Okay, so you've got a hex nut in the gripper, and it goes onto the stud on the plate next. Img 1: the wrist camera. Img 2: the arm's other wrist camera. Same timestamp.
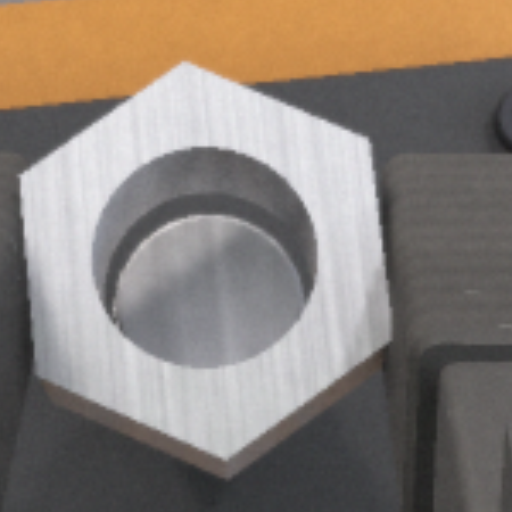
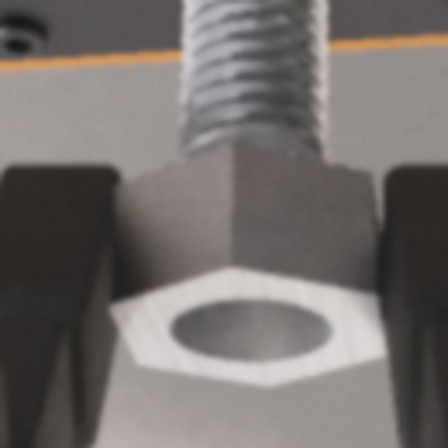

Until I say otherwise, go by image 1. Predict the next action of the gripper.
It's lined up and straight, so guide it straight on.

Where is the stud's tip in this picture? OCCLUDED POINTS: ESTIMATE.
(209, 305)

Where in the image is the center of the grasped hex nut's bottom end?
(208, 293)

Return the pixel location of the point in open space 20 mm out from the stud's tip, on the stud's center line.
(202, 231)

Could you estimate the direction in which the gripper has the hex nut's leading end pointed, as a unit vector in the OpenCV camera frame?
[0.02, 0.23, 0.97]

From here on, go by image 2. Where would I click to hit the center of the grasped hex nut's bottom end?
(252, 210)

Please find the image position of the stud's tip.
(253, 168)

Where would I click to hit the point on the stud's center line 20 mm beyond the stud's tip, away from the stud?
(249, 408)

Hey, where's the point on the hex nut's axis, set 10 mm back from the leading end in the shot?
(251, 329)

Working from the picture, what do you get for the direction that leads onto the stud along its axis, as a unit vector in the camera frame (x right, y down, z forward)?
[0.01, -0.89, 0.46]

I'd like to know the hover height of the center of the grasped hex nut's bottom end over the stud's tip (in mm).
3.8 mm

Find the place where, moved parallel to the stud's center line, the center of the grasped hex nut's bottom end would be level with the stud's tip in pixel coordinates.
(253, 168)

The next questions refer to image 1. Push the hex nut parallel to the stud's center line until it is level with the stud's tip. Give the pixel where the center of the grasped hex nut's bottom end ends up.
(209, 305)

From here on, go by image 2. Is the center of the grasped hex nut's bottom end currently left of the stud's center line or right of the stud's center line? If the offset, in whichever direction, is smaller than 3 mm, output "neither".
neither
